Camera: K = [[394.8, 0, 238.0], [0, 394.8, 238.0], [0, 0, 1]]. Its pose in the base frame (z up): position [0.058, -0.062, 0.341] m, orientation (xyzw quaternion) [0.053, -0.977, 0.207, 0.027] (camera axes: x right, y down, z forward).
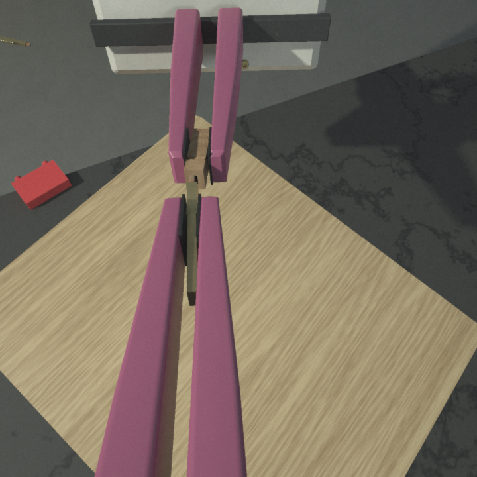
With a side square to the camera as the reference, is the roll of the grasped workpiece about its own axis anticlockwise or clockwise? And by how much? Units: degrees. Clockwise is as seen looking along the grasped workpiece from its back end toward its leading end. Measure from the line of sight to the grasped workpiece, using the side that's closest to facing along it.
Hard to tell from this view: probably between 12.0 degrees clockwise and 17.0 degrees anticlockwise. I'd look again from closer, or from another side.
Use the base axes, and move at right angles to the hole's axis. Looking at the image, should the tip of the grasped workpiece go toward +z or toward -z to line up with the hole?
-z
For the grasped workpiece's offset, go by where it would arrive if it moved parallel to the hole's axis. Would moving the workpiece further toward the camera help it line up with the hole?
No
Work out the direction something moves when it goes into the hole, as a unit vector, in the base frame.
[0.00, -0.96, -0.27]
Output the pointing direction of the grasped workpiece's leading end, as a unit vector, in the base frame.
[0.15, -0.94, -0.29]
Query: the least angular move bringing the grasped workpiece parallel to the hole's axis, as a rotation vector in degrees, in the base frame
[-2, 2, -8]
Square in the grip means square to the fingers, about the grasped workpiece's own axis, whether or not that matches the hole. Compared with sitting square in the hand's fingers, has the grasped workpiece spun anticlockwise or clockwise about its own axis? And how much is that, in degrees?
Can't tell exactly from this view: somewhere between 10.0 degrees clockwise and 20.0 degrees anticlockwise. A closer look or another angle would help.
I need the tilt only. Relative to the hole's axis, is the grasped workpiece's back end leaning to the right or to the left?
Right
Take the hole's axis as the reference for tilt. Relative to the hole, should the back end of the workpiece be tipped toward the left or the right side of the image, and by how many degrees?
Toward the left side, 8.3 degrees
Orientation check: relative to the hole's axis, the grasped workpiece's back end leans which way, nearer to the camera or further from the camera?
Nearer
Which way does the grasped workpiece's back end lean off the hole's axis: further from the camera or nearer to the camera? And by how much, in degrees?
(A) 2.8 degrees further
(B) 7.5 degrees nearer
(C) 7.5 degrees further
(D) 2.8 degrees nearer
D
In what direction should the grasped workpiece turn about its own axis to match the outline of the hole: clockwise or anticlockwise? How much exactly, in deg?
Can't tell exactly from this view: somewhere between 19.0 degrees clockwise and 10.0 degrees anticlockwise. A closer look or another angle would help.
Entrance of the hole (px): [194, 179]
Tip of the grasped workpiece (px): [192, 179]
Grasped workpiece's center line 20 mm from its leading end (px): [193, 227]
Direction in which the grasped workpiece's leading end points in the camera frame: [-0.08, -0.76, 0.65]
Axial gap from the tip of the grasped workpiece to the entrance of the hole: 5.1 mm
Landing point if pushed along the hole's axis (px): [194, 168]
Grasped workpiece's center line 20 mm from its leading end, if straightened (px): [182, 227]
